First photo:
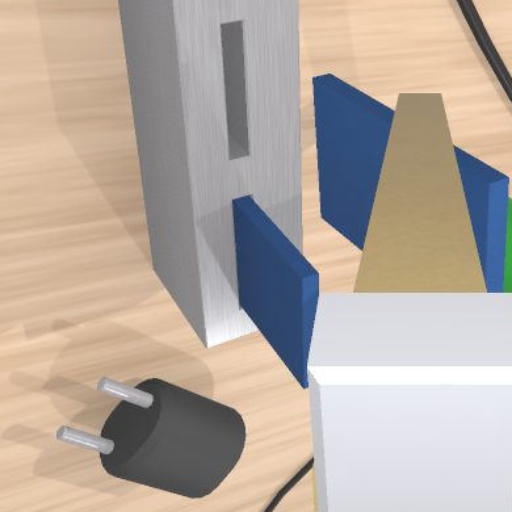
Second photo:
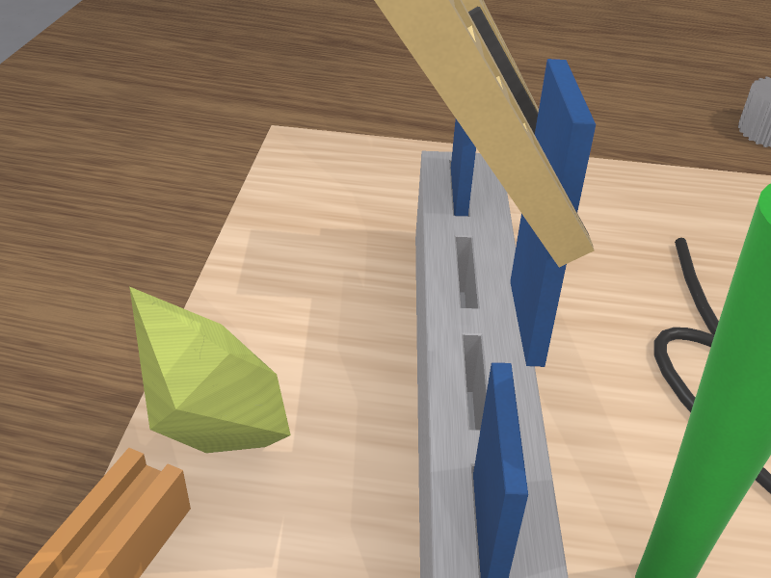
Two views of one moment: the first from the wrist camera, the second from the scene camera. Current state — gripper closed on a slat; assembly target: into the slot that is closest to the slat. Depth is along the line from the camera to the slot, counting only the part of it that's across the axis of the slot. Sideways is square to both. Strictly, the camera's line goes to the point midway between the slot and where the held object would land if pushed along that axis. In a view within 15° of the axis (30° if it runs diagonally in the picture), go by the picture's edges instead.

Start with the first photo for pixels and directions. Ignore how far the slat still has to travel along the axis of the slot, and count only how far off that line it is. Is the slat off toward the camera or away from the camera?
away from the camera
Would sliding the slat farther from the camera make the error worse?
Yes
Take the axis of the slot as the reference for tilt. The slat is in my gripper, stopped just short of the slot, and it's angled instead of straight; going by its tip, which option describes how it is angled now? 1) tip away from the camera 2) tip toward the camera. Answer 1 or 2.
1
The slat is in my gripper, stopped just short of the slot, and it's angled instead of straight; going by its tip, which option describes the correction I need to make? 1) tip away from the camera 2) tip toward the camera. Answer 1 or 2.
2
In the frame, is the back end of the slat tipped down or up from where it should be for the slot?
up
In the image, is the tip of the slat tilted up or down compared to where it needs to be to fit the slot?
down
